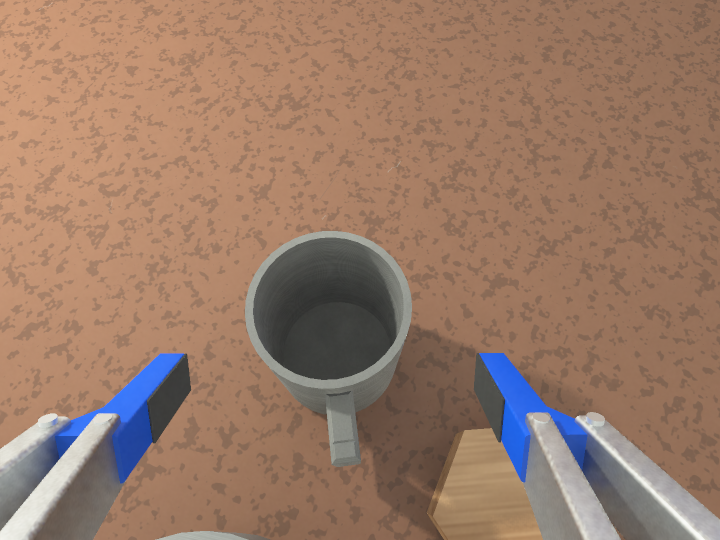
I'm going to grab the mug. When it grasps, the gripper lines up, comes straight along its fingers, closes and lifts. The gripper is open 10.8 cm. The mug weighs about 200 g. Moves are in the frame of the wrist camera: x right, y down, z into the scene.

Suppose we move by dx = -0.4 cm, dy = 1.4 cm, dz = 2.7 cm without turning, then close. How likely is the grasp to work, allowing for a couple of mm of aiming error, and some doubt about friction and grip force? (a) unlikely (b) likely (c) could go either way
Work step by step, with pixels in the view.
Open fingertips: [203, 390] and [450, 390]
Their height above the table: 7.3 cm
Way in: clear.
The fingers overlap it by 1.4 cm from their tips.
Width at the pads: 3.6 cm
Once gripped, the pads press on it head-on.
Weight: about 200 g
Center of mass: [335, 348]
The pads can hold that.
Answer: b

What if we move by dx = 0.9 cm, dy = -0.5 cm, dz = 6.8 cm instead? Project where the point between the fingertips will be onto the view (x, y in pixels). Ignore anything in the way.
[356, 333]

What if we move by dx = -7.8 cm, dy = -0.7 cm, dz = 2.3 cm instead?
[152, 343]

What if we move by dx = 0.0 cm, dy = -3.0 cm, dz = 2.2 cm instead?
[335, 289]

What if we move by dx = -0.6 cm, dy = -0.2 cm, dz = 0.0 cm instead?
[317, 365]

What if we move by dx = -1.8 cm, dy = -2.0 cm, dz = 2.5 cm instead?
[294, 312]

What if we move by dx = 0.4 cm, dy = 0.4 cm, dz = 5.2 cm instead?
[346, 356]

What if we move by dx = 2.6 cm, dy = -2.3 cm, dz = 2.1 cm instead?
[397, 306]
